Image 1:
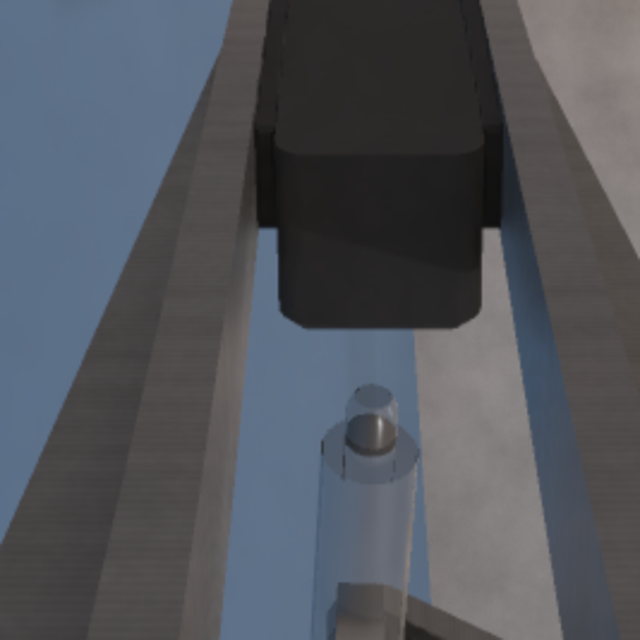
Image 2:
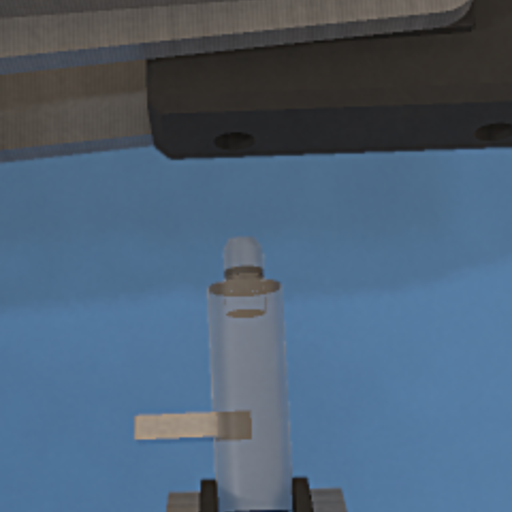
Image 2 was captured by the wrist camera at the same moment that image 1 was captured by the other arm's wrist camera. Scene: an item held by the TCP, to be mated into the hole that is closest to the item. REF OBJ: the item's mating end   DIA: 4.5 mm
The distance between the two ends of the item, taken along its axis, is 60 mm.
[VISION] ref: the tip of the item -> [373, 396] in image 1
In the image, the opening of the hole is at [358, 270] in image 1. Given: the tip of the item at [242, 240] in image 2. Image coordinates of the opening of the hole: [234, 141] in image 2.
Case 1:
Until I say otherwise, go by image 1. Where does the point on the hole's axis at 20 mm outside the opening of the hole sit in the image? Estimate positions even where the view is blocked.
[359, 471]

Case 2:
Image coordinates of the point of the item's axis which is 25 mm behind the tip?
[357, 628]

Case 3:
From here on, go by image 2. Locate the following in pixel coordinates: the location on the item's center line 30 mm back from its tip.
[255, 504]

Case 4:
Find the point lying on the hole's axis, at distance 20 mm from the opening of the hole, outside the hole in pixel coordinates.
[240, 305]

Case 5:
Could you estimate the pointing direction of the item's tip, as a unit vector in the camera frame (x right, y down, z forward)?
[-0.04, -0.98, 0.17]

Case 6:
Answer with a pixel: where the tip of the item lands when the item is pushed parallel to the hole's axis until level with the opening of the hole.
[238, 136]

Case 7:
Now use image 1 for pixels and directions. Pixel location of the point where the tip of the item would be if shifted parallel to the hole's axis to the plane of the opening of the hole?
[372, 266]

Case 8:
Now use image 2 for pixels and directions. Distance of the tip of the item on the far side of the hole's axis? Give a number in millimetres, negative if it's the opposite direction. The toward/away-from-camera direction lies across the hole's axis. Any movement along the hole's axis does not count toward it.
-1.2

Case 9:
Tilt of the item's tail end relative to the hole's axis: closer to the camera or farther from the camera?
farther

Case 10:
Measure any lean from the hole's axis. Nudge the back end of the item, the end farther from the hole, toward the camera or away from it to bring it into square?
Toward the camera

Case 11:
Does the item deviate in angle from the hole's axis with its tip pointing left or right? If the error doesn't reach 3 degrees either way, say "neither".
neither

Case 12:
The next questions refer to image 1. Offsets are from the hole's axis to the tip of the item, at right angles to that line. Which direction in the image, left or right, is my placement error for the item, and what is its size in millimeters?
Right, 1.2 mm

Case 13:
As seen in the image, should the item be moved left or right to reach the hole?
Left
